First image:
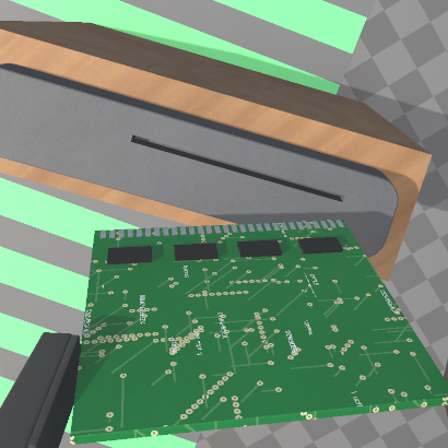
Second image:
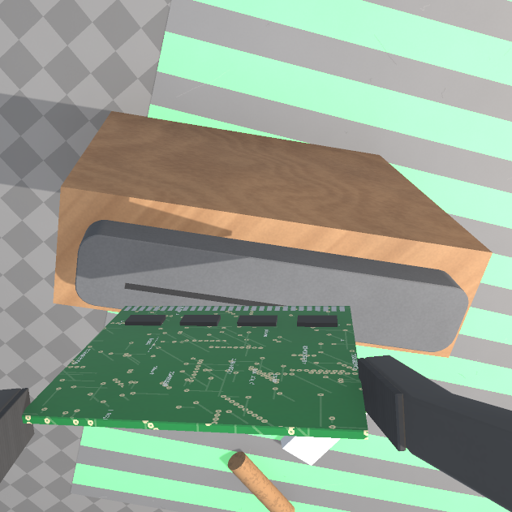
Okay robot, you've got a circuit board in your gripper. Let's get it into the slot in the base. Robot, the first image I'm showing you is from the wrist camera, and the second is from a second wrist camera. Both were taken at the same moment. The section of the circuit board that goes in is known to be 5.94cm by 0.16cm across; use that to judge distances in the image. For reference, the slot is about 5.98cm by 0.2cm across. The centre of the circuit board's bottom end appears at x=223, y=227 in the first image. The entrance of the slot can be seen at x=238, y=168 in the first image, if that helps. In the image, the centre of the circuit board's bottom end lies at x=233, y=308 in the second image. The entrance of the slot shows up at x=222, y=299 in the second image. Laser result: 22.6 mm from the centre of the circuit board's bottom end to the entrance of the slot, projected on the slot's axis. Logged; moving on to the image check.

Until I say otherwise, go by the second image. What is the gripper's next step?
Swing the circuit board's back end 11° right and 11° farther from the camera, pivoting on its leading end. Twist it 14° clockwise, as seen from its back end. Shift the circuit board 2.8 mm left and 9.2 mm farther from the camera. Then slide it straight in.
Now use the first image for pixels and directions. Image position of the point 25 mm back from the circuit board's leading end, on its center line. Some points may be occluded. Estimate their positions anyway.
x=239, y=287
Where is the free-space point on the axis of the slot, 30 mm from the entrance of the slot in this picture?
x=233, y=198
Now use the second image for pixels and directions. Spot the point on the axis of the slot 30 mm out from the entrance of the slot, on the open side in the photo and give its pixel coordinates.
x=227, y=354
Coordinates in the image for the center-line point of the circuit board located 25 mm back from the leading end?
x=217, y=345
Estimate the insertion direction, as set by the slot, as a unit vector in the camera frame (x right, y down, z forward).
[-0.01, -0.43, 0.90]
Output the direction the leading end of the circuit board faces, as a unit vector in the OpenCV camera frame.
[0.20, -0.27, 0.94]
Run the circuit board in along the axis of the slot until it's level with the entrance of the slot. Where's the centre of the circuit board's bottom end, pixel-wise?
x=228, y=271
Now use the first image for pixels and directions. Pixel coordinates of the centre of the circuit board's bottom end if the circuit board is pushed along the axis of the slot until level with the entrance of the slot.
x=228, y=201
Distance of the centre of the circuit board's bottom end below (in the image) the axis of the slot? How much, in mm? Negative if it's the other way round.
9.2
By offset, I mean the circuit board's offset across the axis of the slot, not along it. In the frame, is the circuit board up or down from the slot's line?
It's down from the line in the frame.
